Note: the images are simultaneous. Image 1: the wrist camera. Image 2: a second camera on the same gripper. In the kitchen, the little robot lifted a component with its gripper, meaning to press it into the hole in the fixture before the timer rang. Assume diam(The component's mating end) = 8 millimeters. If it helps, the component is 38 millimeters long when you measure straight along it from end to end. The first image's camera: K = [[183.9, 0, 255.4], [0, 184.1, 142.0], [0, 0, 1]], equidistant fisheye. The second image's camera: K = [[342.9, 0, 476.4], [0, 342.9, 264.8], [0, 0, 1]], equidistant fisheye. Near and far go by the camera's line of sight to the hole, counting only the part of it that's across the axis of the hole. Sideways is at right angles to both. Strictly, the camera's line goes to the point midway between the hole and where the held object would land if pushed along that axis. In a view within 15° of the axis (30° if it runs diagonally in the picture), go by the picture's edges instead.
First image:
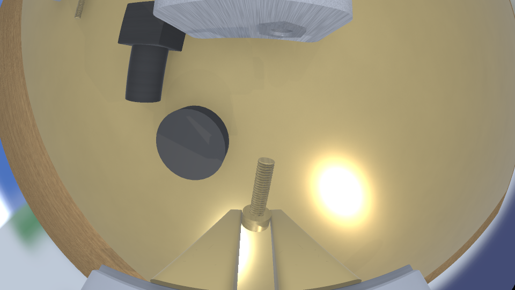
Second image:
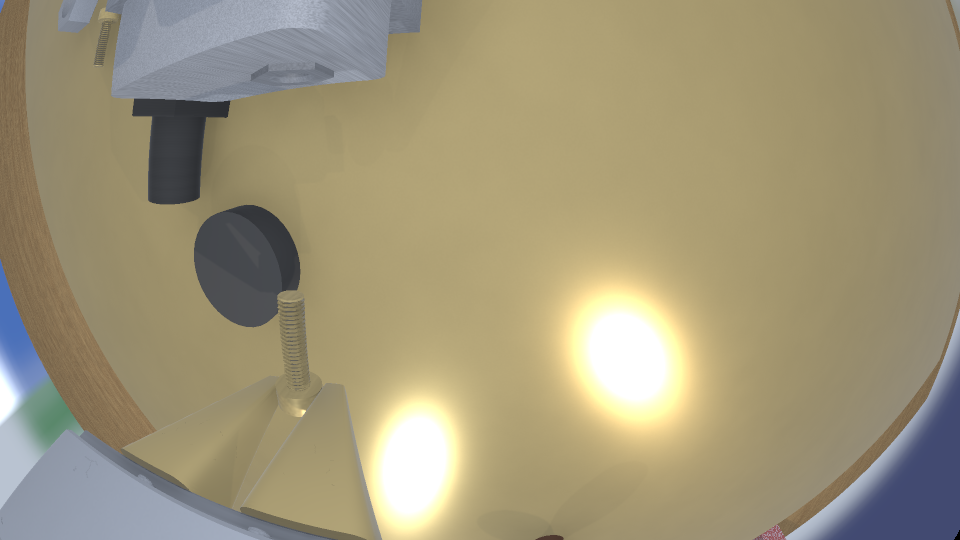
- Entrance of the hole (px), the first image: (281, 32)
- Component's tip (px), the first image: (266, 160)
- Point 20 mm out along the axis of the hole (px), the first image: (279, 78)
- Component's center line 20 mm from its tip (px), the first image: (259, 197)
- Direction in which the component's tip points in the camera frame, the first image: [0.14, -0.95, -0.27]
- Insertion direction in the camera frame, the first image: [0.05, -0.94, -0.33]
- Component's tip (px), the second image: (290, 295)
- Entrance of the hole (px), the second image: (292, 78)
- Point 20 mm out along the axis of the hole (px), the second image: (290, 157)
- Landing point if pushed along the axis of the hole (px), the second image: (279, 79)
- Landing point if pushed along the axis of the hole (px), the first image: (274, 31)
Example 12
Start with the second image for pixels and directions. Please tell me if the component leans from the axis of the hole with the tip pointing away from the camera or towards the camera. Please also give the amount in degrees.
0.1° towards
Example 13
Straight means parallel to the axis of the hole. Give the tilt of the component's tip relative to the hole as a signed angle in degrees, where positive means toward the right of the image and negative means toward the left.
+6.7°
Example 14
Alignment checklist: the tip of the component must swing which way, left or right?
left
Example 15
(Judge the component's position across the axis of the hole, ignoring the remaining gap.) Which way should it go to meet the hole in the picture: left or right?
Right
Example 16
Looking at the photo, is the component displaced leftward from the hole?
Yes
